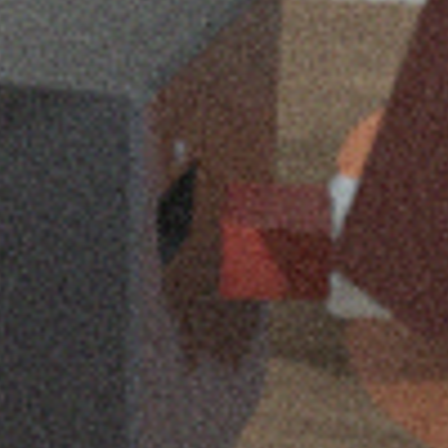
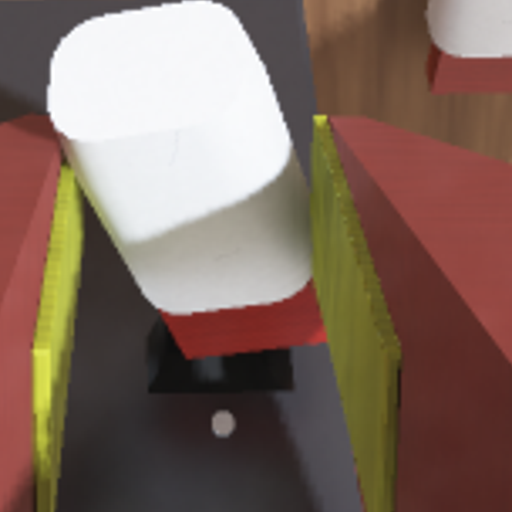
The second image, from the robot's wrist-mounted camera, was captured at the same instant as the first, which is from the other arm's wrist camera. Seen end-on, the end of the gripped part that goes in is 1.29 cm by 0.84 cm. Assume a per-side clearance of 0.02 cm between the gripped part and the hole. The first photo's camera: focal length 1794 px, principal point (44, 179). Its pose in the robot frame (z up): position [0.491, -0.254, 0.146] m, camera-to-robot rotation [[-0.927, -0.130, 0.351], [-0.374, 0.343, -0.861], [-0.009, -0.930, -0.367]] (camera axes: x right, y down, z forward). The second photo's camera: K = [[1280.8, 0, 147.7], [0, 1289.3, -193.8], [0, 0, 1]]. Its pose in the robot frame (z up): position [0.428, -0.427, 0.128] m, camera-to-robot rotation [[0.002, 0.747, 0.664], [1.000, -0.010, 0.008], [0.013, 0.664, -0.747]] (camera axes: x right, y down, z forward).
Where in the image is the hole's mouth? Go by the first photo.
(176, 216)
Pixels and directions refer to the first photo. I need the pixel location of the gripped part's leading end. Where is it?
(221, 242)
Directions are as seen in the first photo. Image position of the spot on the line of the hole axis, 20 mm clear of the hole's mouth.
(365, 243)
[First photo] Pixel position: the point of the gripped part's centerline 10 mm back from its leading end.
(320, 245)
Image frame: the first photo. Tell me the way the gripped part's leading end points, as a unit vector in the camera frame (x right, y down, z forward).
[-0.99, -0.03, 0.11]
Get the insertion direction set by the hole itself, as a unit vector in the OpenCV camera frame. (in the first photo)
[-0.93, -0.13, 0.35]
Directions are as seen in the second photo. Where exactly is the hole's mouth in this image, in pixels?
(218, 345)
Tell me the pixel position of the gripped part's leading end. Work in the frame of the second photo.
(256, 305)
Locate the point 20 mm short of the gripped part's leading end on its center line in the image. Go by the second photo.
(201, 189)
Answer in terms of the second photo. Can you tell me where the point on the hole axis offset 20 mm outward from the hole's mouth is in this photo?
(227, 229)
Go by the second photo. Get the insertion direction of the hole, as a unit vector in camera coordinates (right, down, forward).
[0.00, 0.75, 0.66]
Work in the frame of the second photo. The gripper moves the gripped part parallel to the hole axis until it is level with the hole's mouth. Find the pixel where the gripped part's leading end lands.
(252, 336)
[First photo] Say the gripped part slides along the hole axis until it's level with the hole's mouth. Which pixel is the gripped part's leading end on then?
(166, 234)
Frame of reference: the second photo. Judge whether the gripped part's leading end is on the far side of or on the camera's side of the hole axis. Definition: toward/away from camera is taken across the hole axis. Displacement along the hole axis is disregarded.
Far side
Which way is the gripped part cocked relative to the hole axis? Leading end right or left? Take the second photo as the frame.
Right
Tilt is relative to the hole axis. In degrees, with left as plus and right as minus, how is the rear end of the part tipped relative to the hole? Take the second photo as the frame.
+15°
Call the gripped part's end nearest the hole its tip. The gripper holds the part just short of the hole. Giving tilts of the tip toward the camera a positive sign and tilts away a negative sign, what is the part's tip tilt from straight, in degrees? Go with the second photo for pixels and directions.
-3°
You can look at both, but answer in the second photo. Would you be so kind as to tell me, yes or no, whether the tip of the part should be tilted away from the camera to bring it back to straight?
No
